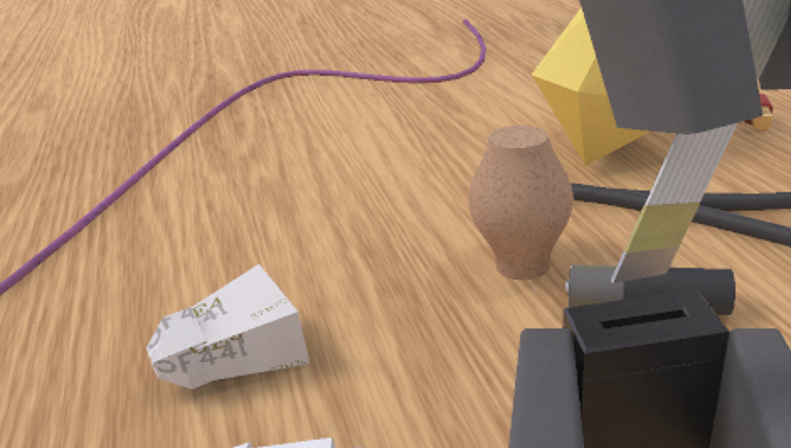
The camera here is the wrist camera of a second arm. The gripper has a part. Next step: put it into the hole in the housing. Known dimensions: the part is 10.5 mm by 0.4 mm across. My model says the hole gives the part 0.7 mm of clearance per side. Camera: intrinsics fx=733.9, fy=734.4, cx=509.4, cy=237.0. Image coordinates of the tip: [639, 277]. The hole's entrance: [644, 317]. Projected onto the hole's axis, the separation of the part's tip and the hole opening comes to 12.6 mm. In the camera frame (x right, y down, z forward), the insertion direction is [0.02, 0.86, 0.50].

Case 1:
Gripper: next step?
Tilt the part's rear end 18° left and 9° closer to the camera, pivoting on its tip. Turn it 28° clockwise, as seen from its rear end. Move the part 1 mm right and 10 mm farther from the camera. Then guide it straight in.
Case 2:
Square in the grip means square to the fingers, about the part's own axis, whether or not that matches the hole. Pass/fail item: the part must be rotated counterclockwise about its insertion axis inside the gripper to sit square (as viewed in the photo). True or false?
False
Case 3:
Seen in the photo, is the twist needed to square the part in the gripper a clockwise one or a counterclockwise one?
It's a clockwise twist.
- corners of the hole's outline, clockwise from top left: [600, 319], [682, 307], [687, 315], [604, 327]
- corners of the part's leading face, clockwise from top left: [610, 281], [663, 272], [666, 273], [613, 283]
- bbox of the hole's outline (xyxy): [600, 307, 687, 327]
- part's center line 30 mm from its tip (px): [754, 28]
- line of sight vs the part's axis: 67°
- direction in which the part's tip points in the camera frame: [-0.31, 0.86, 0.41]
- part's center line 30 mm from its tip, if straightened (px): [661, 18]
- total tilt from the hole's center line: 20°
